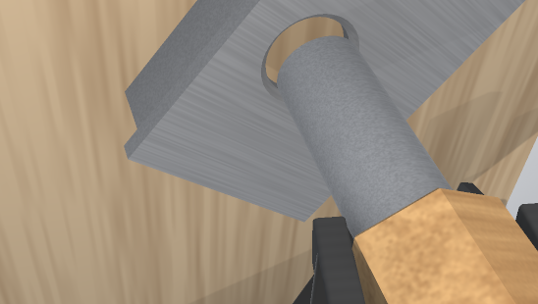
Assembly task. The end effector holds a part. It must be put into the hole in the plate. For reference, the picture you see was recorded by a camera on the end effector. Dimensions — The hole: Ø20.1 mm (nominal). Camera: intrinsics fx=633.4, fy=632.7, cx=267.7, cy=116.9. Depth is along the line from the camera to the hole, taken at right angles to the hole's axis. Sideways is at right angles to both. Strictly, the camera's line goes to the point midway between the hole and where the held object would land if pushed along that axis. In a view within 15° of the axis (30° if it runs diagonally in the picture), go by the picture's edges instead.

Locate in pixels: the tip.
(315, 65)
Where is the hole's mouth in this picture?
(311, 60)
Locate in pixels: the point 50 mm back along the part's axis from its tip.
(427, 257)
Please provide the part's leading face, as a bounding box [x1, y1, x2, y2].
[282, 37, 347, 91]
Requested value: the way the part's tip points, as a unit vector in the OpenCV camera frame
[-0.32, -0.69, 0.65]
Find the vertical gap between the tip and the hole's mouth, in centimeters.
0.2 cm
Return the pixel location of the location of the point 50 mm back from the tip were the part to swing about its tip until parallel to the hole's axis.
(442, 239)
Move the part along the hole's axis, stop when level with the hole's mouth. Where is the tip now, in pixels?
(311, 60)
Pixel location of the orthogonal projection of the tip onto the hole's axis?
(314, 65)
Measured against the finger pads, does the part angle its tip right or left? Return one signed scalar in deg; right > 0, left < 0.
-15
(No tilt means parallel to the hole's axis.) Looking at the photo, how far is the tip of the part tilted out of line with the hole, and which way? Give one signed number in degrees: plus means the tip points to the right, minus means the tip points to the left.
4°
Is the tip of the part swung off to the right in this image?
Yes.
